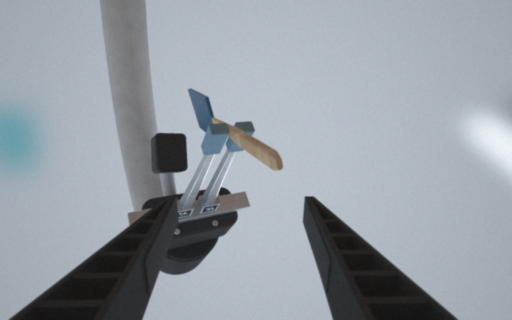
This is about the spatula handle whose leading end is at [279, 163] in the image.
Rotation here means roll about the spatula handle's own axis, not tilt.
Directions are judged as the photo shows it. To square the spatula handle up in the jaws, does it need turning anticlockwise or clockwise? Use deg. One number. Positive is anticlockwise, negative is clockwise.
-16
